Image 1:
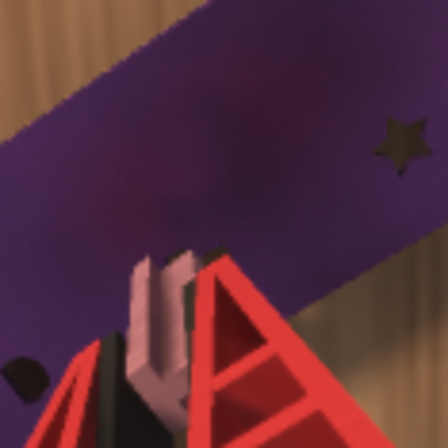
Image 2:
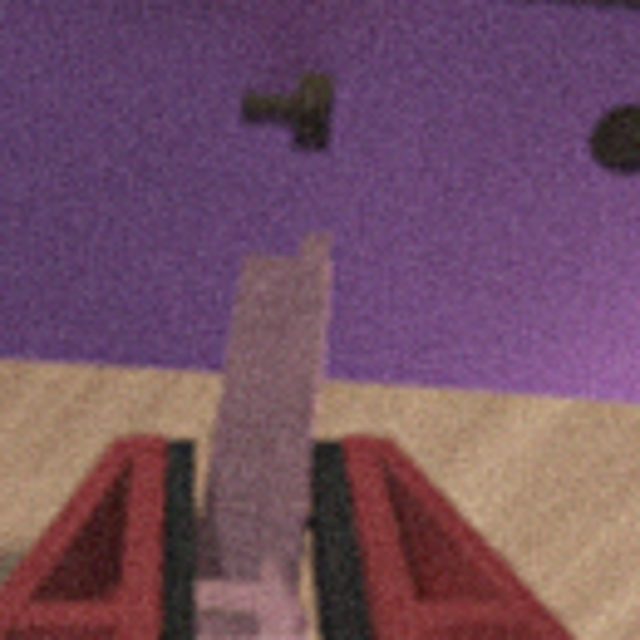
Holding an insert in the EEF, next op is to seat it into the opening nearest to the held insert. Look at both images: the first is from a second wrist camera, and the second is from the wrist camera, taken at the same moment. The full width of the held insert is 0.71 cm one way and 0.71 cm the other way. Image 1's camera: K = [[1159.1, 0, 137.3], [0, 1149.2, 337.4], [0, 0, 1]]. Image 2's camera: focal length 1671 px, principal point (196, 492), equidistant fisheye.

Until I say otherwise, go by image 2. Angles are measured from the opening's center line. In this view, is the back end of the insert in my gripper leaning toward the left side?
Yes
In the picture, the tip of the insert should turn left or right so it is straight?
left
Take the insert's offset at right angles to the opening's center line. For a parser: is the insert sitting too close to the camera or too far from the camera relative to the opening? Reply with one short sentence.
It is too far from the camera.
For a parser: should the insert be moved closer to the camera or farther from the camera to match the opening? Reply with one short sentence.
It should be moved closer to the camera.
